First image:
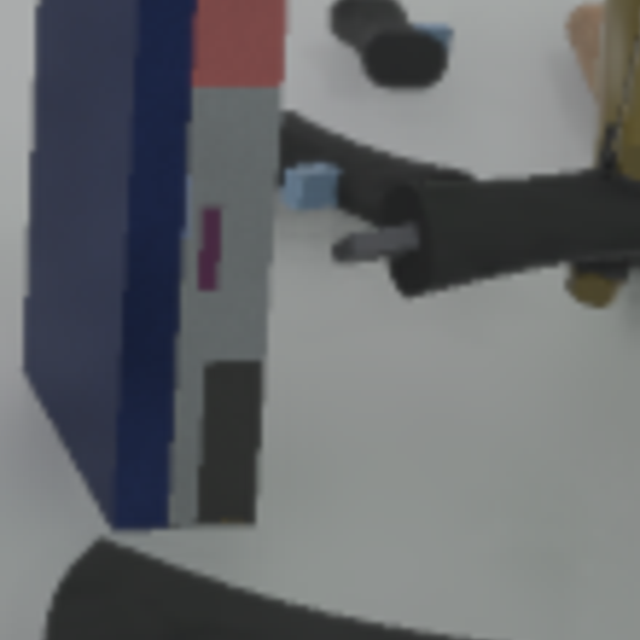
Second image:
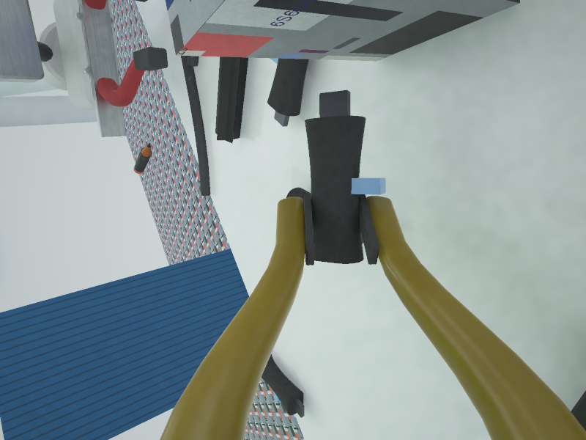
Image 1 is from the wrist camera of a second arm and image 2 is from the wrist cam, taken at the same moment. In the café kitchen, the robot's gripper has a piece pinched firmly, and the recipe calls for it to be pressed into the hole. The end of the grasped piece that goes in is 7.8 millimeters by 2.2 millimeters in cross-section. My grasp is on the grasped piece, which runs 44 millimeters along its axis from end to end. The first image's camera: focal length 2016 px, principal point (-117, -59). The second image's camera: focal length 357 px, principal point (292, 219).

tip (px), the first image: (341, 250)
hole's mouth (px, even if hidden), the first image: (229, 252)
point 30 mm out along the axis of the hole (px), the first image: (496, 246)
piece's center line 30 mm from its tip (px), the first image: (616, 211)
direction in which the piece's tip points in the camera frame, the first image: [-0.99, 0.12, -0.09]
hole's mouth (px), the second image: (345, 43)
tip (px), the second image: (334, 92)
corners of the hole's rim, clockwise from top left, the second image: (331, 48), (353, 37), (360, 38), (338, 49)
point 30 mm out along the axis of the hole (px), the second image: (358, 164)
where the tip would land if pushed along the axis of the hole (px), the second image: (329, 49)
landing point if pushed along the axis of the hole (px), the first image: (243, 252)
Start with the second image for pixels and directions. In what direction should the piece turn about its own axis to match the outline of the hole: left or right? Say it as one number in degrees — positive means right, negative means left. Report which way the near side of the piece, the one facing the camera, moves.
-29
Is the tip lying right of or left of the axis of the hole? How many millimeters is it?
left, 4 mm
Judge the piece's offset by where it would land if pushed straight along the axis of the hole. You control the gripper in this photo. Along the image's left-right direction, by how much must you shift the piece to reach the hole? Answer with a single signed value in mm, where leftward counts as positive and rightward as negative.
-4 mm
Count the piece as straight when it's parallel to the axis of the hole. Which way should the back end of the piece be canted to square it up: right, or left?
It should be canted right.
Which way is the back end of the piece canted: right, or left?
It's canted left.
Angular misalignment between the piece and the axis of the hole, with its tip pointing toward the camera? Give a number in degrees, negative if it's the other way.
-4
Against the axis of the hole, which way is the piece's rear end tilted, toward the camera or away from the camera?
toward
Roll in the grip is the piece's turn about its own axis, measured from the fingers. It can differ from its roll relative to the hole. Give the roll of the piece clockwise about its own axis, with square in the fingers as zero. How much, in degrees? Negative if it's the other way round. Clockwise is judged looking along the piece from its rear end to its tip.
-28
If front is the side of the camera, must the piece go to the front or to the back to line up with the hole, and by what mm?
To the front, 2 mm.
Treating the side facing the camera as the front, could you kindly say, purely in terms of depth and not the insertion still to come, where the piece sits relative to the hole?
Behind it
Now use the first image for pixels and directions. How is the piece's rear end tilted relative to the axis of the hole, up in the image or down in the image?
up
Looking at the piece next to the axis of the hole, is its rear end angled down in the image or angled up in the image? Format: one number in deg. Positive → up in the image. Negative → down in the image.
+6
